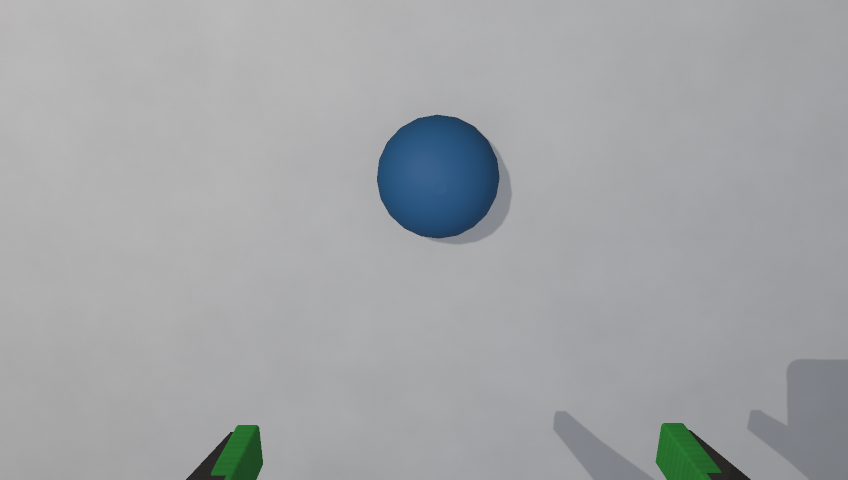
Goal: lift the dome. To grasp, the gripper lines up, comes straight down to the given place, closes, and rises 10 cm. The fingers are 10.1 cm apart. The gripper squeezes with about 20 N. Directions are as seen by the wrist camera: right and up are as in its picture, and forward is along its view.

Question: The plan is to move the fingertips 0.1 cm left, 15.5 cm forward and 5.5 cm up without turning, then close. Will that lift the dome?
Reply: No.

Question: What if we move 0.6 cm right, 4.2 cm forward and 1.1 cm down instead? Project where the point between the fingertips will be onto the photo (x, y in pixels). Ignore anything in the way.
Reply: (467, 425)

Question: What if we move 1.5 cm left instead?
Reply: (402, 443)
